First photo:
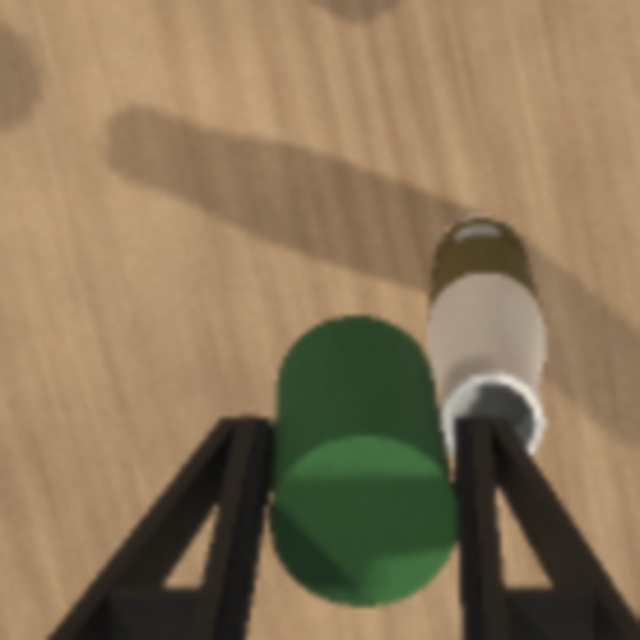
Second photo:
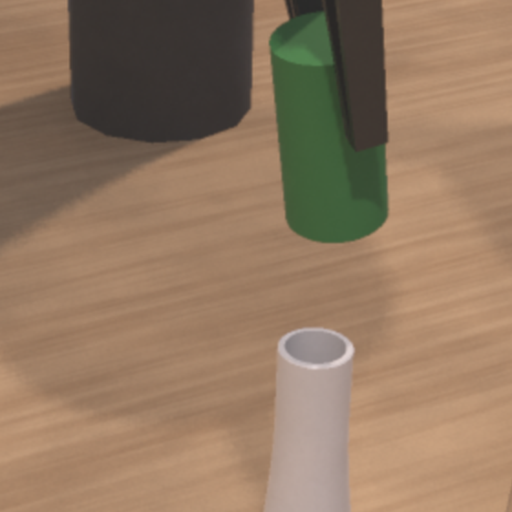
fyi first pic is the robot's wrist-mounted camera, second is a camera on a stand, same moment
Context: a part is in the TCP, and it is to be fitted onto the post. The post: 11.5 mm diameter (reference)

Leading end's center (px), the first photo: [355, 389]
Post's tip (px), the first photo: [492, 424]
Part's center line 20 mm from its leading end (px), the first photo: [361, 469]
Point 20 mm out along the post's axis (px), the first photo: [495, 474]
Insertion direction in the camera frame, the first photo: [0.02, -0.28, 0.96]
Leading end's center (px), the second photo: [337, 214]
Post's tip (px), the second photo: [315, 346]
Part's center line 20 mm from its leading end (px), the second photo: [328, 103]
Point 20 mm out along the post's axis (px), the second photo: [321, 230]
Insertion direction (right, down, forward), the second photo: [0.00, 0.88, 0.47]
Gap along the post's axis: 14.5 mm
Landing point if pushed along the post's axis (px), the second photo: [332, 295]
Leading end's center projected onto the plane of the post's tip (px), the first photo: [363, 359]
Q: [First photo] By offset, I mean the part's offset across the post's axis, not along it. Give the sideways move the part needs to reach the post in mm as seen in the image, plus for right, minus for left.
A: +14.1 mm
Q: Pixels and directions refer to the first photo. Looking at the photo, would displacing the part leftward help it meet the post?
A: No
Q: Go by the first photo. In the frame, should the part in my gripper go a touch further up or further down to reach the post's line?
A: down
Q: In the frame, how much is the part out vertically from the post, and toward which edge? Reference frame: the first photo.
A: 7.2 mm, toward the top edge
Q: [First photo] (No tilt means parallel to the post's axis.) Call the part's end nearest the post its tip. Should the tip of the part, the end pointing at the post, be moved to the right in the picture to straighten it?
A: Yes
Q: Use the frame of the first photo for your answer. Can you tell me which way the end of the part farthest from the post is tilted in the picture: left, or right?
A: Right
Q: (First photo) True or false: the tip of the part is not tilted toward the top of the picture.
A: False
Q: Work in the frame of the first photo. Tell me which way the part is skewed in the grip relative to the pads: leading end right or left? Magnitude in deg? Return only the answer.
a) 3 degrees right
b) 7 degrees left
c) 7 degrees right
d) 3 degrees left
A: d
